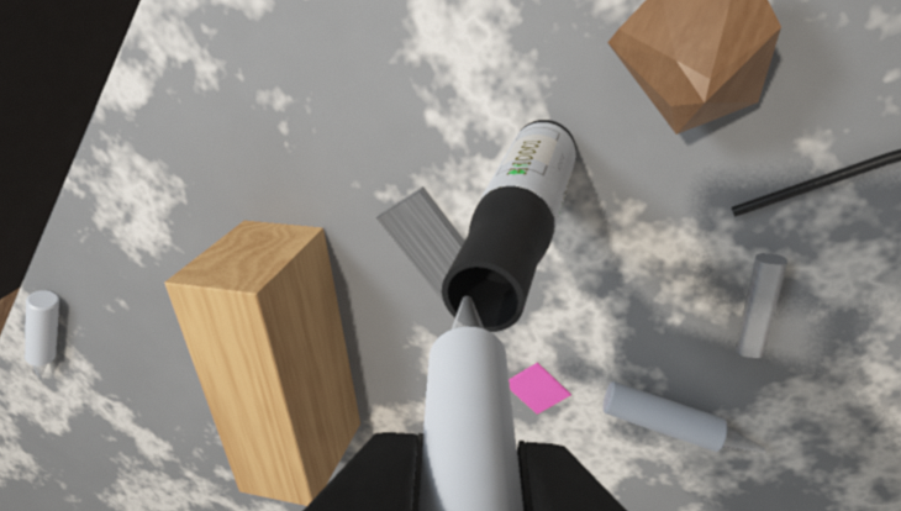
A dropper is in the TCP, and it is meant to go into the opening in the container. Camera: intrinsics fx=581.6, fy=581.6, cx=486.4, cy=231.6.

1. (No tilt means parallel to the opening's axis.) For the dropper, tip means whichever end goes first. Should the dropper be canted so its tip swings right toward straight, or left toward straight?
Right

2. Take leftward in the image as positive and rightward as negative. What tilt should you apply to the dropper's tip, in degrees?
-14°

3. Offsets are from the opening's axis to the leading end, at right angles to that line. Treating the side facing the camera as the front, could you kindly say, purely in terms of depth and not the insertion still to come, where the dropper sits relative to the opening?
In front of it

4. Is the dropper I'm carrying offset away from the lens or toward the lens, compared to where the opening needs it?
It's offset toward the lens.

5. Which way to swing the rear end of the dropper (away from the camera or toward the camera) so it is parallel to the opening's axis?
Away

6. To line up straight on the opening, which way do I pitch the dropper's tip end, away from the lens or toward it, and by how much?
Toward the lens, 8°

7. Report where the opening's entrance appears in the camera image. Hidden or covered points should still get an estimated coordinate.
(482, 297)

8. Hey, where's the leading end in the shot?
(467, 299)

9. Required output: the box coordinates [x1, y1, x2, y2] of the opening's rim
[447, 266, 518, 327]

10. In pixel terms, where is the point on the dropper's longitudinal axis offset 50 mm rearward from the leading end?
(470, 478)

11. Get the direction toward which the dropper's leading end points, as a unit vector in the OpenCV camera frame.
[-0.04, -0.45, 0.89]

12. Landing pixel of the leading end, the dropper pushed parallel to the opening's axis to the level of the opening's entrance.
(474, 283)

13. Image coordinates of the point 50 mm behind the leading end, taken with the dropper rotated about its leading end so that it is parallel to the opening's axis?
(383, 481)

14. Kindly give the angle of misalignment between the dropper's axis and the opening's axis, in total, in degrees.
16 degrees
